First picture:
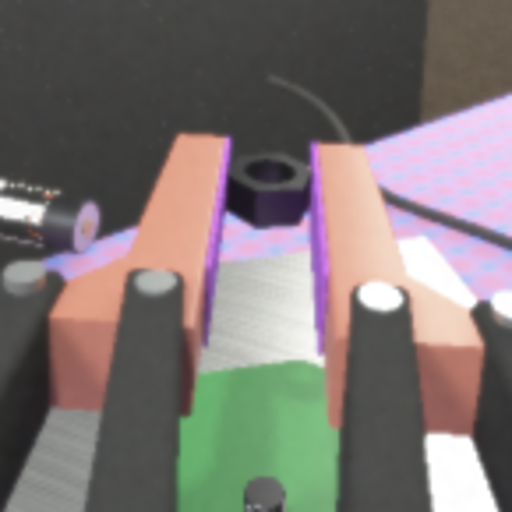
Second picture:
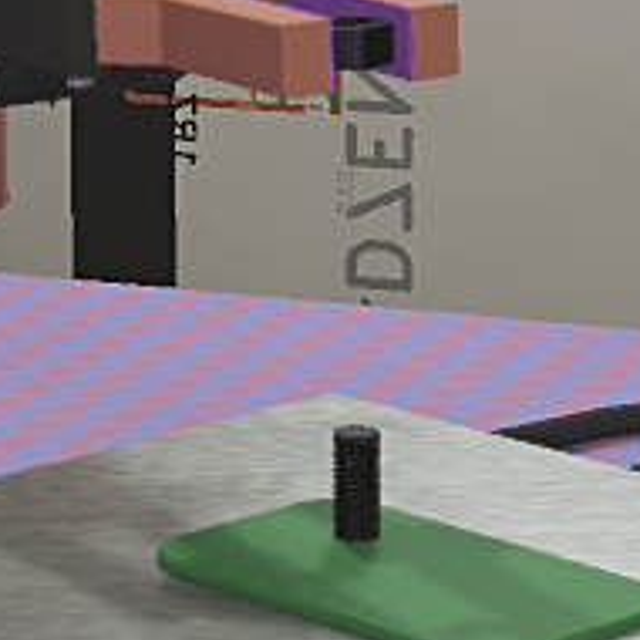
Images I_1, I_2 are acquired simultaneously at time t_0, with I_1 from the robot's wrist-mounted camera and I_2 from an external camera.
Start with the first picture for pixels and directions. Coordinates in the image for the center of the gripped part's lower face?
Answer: (267, 209)

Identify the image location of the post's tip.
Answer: (264, 491)

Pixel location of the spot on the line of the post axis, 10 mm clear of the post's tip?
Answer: (265, 446)

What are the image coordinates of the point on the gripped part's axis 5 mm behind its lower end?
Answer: (269, 181)

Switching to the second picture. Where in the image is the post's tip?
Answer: (356, 430)

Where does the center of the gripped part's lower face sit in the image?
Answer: (349, 63)

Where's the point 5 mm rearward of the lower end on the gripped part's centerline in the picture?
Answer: (348, 32)

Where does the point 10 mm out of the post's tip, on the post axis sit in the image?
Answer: (356, 369)

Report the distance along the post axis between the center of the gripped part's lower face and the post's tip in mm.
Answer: 59.2 mm

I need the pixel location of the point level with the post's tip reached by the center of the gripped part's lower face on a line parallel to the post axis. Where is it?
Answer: (350, 425)

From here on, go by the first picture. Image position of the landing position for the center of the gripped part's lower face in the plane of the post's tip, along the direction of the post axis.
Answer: (260, 505)

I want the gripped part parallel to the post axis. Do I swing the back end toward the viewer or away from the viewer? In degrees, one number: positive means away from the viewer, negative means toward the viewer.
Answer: 0

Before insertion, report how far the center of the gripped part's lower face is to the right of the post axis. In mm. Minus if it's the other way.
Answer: -0.7

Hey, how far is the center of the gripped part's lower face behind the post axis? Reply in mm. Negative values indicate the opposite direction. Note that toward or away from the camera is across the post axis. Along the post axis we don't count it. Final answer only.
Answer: -3.2

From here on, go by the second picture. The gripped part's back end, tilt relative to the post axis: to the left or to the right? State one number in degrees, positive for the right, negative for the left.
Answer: -2
